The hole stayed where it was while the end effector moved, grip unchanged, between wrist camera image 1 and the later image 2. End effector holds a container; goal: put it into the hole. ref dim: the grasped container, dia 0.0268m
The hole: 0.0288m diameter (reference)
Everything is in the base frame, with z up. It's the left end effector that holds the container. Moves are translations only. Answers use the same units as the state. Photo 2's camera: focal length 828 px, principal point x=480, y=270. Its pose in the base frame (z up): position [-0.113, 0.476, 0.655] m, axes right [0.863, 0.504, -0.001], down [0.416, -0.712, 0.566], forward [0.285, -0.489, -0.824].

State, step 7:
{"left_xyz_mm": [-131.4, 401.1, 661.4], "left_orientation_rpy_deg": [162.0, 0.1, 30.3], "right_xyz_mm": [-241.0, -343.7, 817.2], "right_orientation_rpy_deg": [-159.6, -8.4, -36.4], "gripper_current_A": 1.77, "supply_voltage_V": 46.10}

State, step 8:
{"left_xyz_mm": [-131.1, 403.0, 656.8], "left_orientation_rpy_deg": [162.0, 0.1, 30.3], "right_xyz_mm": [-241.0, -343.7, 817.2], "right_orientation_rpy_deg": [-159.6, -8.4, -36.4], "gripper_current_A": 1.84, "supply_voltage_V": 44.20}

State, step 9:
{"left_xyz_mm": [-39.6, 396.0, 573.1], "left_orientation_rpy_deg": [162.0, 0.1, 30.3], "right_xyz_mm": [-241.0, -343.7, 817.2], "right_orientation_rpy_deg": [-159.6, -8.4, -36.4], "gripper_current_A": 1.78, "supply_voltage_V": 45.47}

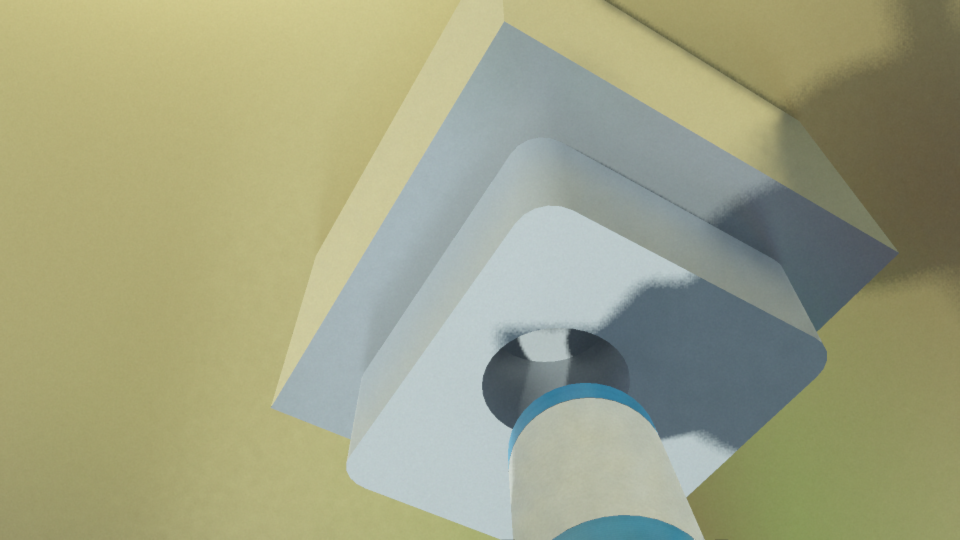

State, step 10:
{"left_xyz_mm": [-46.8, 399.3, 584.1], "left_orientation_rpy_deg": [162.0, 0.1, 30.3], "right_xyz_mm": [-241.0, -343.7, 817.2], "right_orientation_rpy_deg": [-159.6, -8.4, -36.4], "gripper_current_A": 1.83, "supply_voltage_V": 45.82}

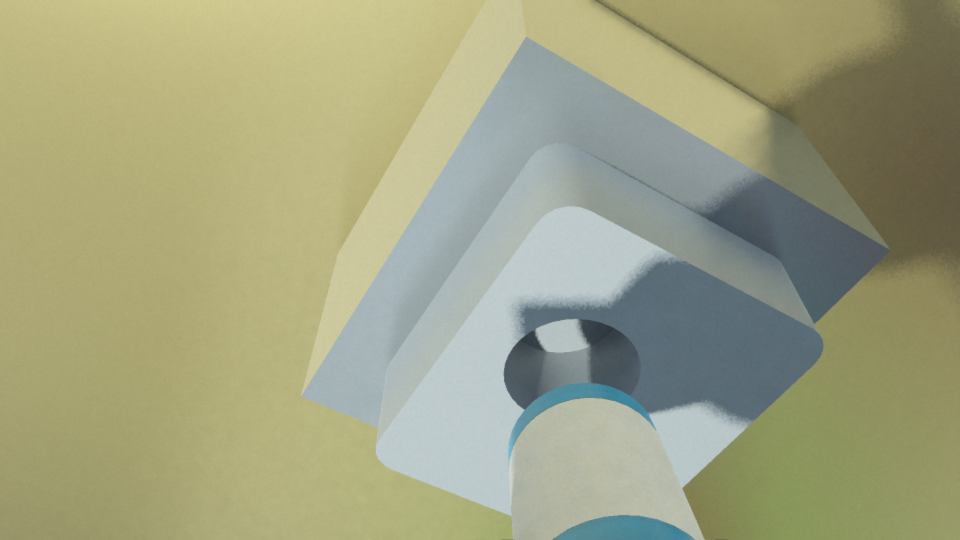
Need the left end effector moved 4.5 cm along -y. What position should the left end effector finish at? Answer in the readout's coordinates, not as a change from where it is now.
[-46.8, 354.3, 584.1]
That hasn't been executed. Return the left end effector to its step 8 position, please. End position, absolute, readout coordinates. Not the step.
[-131.1, 403.0, 656.8]
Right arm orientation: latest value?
[-159.6, -8.4, -36.4]
